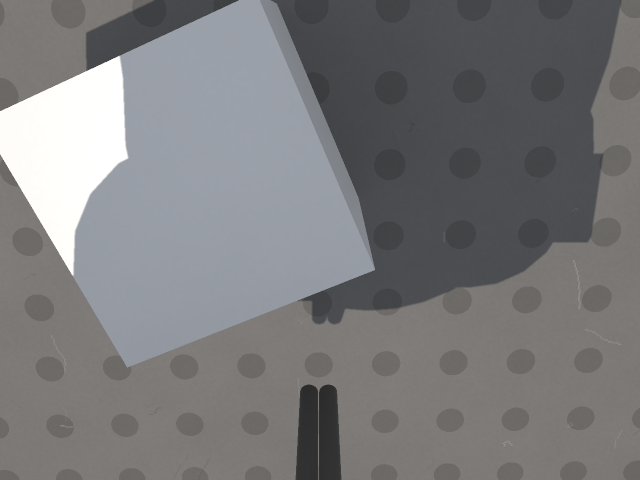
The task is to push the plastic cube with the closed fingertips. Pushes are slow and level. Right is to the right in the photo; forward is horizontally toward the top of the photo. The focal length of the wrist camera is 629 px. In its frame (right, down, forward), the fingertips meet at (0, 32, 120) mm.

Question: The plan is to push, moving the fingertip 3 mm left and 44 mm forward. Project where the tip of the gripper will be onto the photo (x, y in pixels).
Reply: (299, 177)

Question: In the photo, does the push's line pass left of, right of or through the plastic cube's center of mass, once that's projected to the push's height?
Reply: Right of it

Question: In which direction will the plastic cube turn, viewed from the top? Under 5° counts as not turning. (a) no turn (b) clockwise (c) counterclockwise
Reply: c
